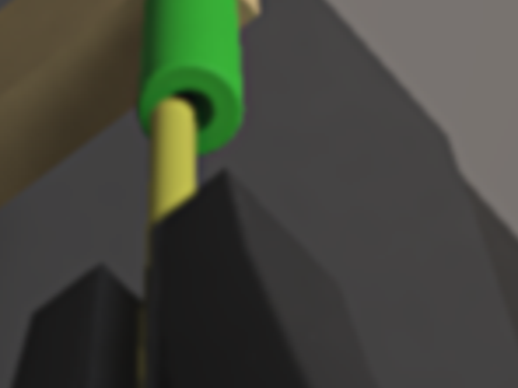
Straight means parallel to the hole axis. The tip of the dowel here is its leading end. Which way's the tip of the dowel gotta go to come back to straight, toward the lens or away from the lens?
Toward
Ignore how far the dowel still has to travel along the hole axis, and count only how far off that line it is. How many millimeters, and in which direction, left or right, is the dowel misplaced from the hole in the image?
2.1 mm, left
